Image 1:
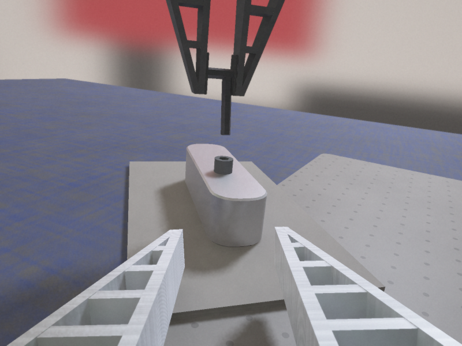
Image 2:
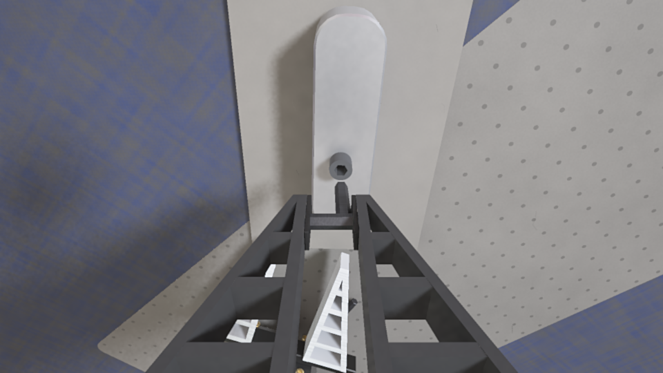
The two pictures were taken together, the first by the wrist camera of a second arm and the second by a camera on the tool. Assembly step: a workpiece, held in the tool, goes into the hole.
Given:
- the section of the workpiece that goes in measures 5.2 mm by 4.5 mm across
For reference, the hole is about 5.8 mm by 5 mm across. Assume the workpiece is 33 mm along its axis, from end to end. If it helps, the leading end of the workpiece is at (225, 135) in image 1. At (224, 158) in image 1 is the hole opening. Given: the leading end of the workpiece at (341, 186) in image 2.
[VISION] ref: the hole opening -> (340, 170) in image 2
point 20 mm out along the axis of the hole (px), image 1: (226, 120)
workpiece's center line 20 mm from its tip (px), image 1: (226, 95)
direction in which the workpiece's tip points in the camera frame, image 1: [-0.03, 0.99, 0.14]
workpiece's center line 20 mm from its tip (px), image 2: (342, 208)
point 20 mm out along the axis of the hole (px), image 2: (342, 197)
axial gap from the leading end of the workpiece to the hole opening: 12.5 mm
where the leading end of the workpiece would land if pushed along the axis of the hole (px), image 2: (340, 170)
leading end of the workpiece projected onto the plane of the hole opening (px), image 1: (223, 158)
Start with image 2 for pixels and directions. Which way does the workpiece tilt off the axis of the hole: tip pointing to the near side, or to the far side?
far side
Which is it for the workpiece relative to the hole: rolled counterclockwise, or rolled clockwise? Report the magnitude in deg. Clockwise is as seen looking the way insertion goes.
2.3° counterclockwise
